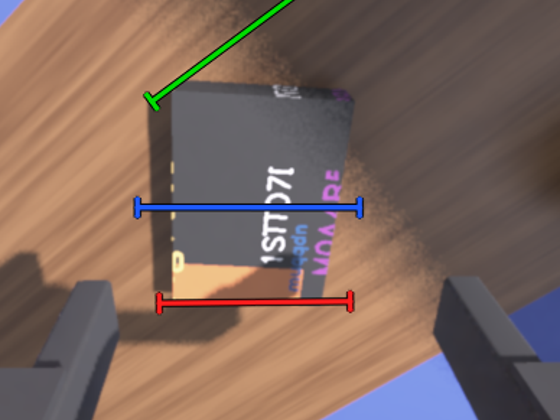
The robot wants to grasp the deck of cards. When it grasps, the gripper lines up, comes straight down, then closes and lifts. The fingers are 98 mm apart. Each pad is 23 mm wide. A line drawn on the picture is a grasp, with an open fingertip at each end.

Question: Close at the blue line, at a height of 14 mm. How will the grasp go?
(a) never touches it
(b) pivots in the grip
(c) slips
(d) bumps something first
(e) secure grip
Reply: e
